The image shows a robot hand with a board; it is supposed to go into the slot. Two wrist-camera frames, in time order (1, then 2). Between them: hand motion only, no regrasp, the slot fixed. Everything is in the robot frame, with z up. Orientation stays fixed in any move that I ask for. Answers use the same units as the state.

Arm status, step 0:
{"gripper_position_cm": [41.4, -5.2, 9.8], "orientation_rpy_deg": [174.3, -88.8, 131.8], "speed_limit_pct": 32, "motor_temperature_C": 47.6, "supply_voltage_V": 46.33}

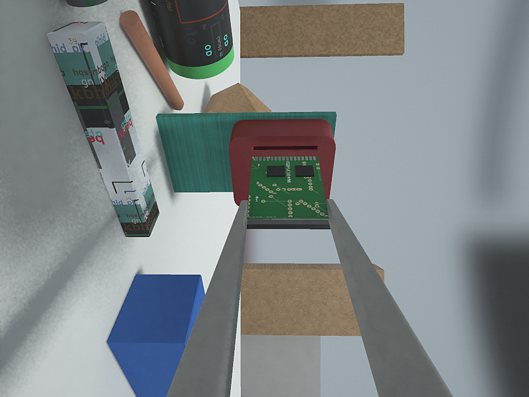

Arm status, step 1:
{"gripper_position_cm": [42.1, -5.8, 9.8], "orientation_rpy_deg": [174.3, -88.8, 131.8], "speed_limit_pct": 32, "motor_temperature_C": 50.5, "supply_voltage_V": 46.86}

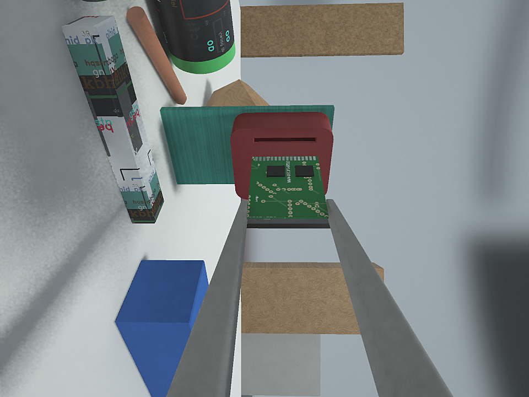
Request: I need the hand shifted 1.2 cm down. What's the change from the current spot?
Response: [0.0, 0.0, -1.2]
